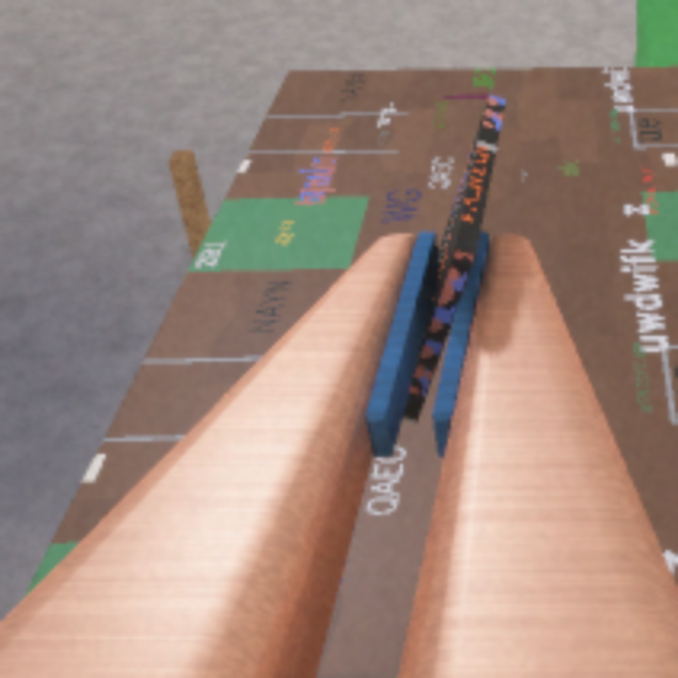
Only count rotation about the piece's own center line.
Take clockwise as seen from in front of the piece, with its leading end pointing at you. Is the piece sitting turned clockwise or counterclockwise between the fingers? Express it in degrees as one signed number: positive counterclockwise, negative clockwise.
20
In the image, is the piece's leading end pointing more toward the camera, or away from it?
Away
